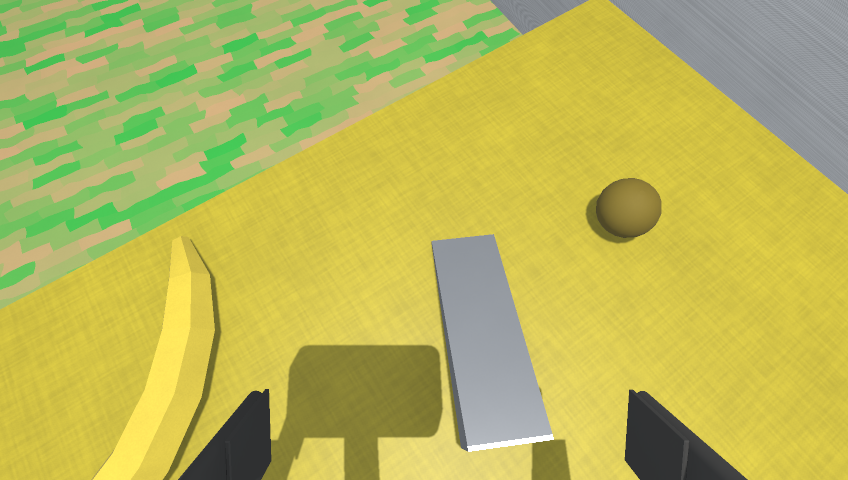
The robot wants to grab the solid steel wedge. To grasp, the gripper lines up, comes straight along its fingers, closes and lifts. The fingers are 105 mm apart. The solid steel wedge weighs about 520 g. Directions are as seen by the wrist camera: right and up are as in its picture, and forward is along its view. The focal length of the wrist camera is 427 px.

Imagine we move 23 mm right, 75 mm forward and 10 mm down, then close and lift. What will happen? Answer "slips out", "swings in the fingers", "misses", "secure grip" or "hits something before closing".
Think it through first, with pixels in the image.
Open fingertips: [376, 377] and [599, 377]
Their height above the table: 18 mm
Way in: clear.
The fingers overlap it by 19 mm from their tips.
Width at the pads: 38 mm
Once gripped, the pads press on it about 5° from head-on.
Weight: about 520 g
Center of mass: [486, 357]
The pads can hold that.
Answer: secure grip

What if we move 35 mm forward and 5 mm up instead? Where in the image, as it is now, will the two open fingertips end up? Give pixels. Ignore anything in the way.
[304, 370] and [582, 370]

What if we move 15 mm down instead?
[271, 477] and [627, 476]

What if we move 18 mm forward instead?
[290, 401] and [601, 401]

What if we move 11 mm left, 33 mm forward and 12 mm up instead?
[272, 353] and [554, 354]

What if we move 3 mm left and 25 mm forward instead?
[286, 394] and [583, 394]

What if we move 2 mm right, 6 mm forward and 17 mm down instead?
[285, 470] and [624, 469]

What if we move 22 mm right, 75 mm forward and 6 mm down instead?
[374, 368] and [597, 368]
